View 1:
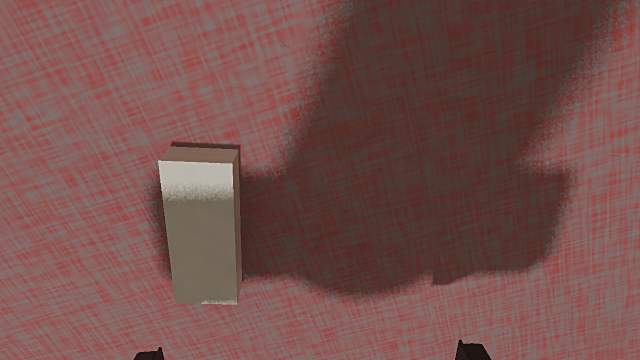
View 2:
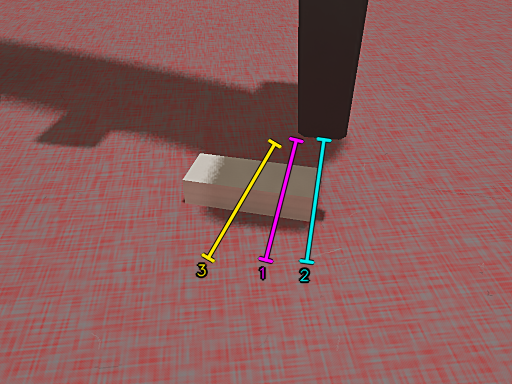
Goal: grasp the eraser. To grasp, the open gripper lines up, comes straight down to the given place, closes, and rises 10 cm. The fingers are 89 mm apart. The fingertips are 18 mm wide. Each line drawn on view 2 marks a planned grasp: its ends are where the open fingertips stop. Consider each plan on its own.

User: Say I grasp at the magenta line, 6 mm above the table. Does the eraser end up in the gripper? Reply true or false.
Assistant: true

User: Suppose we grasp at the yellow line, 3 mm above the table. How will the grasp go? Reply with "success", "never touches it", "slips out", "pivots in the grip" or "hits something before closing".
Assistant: success
